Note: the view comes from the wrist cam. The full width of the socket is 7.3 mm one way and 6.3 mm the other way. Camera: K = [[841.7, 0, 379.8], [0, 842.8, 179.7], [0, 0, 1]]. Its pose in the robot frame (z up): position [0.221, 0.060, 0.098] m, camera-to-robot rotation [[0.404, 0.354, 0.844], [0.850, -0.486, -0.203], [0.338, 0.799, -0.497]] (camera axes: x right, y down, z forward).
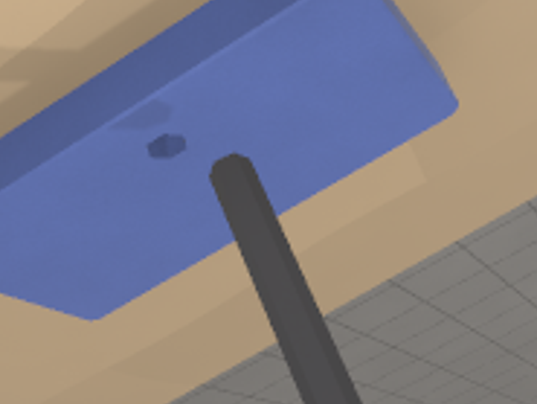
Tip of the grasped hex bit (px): [228, 165]
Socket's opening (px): [167, 146]
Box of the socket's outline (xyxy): [147, 134, 186, 158]
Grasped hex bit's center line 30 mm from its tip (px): [298, 325]
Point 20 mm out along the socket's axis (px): [194, 246]
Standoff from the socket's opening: 11.4 mm
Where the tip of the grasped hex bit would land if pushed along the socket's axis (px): [211, 111]
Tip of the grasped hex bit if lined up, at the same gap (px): [181, 201]
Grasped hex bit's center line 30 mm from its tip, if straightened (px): [281, 334]
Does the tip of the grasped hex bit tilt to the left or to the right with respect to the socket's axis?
Left
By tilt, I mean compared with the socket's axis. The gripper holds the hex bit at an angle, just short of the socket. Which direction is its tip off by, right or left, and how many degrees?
Left, 5 degrees
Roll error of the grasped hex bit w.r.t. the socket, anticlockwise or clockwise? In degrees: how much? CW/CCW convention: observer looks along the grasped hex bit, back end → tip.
Clockwise, 19°
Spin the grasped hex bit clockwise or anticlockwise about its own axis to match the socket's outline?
Anticlockwise
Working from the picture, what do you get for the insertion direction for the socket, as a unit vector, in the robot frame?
[0.00, 0.00, -1.00]
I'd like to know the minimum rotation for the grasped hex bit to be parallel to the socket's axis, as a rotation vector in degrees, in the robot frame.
[5, 0, 0]
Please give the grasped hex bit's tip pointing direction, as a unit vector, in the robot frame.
[0.00, -0.09, -1.00]
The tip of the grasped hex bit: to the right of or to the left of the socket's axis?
Right
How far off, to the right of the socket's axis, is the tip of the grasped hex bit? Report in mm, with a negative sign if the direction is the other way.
+8.6
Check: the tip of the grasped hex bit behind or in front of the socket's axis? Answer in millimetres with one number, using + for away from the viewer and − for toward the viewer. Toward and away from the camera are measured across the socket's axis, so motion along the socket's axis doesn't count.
-6.3
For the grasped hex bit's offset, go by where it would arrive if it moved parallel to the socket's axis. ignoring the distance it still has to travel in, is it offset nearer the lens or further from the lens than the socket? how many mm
nearer the lens, 6.3 mm
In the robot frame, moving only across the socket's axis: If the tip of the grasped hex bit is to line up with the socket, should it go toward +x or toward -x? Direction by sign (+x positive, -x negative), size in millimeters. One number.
+1.7
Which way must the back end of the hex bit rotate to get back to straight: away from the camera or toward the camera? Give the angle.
Away from the camera, 2°
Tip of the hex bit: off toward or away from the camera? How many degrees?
Away, 2°
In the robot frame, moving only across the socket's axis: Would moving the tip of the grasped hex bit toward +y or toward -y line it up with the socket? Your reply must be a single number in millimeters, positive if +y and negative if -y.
-10.5
